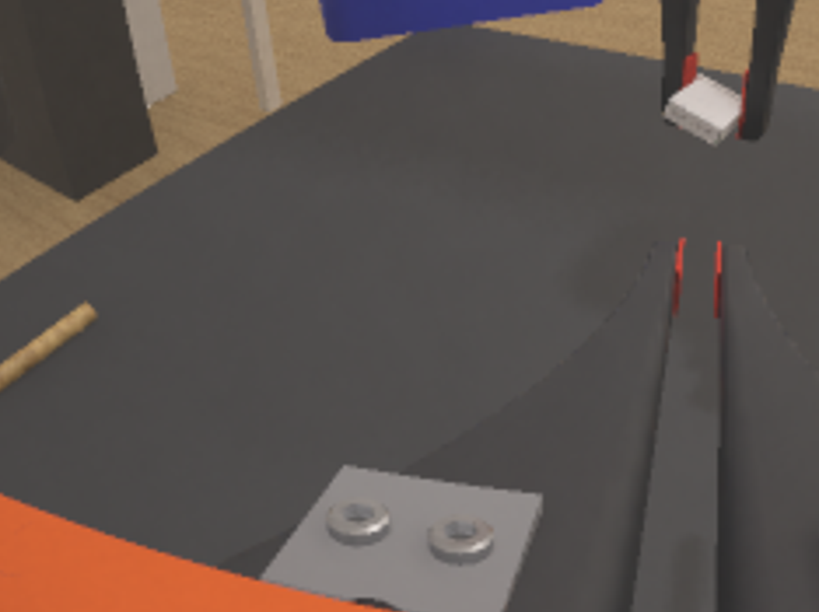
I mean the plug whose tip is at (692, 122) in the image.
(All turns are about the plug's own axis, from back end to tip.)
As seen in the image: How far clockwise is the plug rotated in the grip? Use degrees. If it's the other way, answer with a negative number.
+19
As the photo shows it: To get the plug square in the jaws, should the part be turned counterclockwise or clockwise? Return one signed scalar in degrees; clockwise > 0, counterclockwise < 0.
-19
